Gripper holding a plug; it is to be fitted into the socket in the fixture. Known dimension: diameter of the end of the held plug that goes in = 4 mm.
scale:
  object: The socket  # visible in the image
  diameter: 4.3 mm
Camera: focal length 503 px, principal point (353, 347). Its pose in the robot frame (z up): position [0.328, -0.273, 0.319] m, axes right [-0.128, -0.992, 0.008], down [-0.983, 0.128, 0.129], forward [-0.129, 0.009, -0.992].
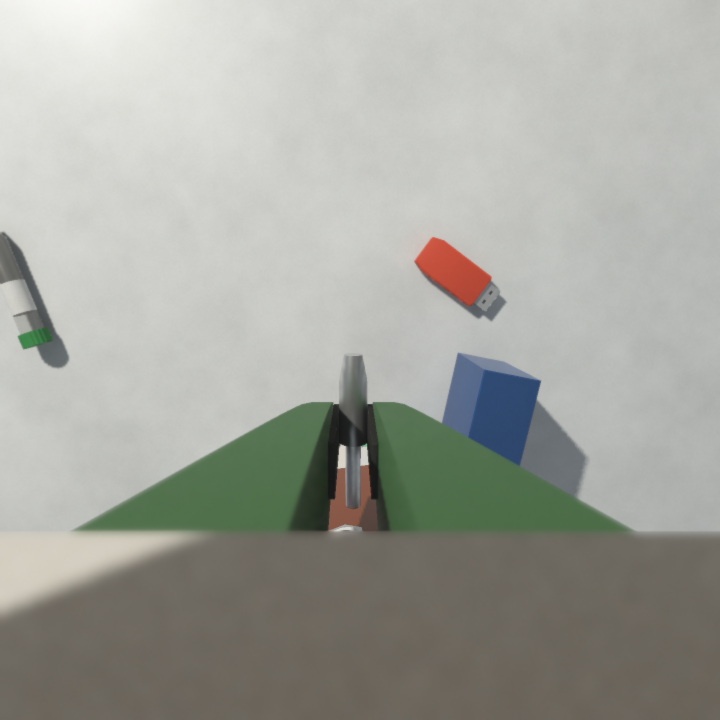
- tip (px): (353, 506)
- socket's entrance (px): (344, 534)
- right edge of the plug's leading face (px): (358, 506)
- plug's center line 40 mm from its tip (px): (353, 359)
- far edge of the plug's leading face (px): (352, 504)
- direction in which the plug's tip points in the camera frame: [0.00, 0.99, 0.14]
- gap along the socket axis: 5 mm
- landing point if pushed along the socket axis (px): (355, 523)
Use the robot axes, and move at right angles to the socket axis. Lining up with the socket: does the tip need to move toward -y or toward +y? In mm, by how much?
+y, 3 mm
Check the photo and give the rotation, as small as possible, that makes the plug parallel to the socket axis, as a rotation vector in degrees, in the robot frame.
[0, 1, 7]
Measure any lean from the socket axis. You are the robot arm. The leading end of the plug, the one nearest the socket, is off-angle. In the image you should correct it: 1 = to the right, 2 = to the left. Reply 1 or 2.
1
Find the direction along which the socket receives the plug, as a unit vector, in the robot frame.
[-1.00, 0.00, 0.00]
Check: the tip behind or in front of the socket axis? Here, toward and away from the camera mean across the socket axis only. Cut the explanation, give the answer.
behind
